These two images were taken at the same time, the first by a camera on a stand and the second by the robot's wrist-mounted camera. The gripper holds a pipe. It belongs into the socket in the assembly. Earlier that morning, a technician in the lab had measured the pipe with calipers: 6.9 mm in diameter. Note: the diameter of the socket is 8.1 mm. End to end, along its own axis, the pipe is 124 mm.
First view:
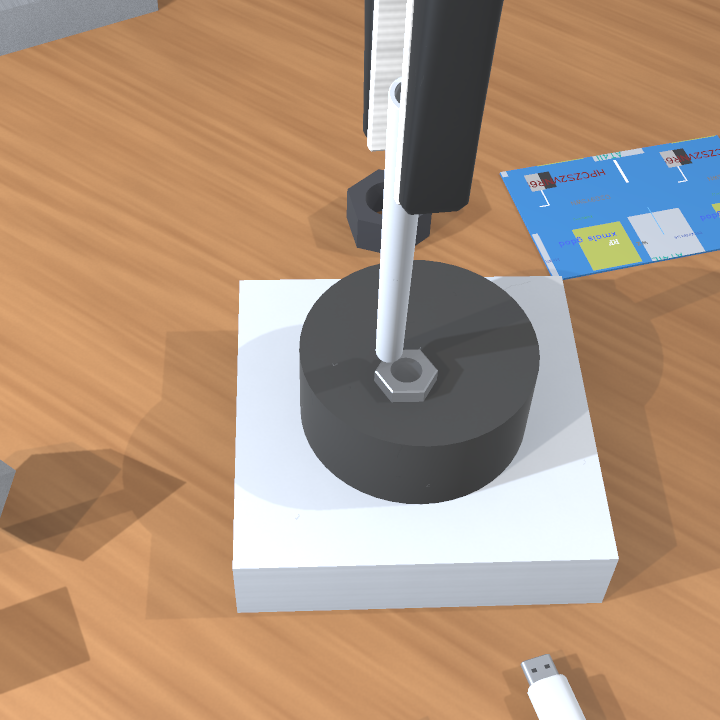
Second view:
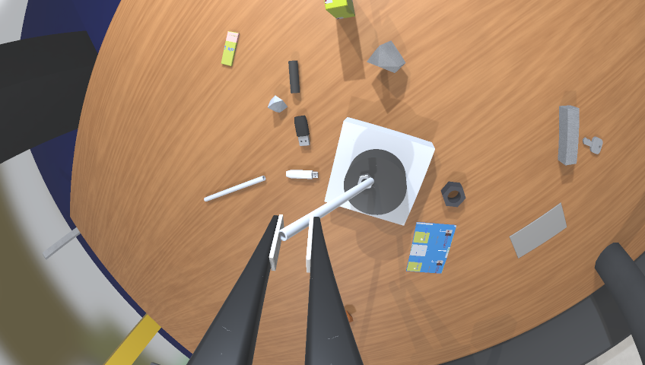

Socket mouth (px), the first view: (406, 370)
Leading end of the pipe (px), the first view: (389, 349)
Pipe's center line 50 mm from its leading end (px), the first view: (395, 274)
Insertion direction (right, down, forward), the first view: [-0.03, 0.63, 0.78]
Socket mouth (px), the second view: (365, 182)
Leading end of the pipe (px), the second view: (370, 181)
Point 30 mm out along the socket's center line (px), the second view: (361, 196)
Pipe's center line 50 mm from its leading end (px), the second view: (345, 197)
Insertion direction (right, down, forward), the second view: [0.24, -0.40, 0.88]
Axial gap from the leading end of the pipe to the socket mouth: 3 mm
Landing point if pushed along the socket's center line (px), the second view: (371, 179)
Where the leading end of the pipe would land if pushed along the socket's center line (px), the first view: (388, 356)
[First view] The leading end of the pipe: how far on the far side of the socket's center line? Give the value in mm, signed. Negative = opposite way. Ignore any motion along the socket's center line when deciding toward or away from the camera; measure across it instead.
4
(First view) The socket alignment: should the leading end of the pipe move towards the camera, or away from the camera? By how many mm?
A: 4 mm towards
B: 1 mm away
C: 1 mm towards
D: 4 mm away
A
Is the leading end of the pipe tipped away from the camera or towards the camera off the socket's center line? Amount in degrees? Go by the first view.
Away, 20 deg
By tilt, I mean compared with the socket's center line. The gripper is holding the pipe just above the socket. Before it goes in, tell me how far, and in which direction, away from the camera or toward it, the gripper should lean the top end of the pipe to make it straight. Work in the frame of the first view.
20 degrees, away from the camera
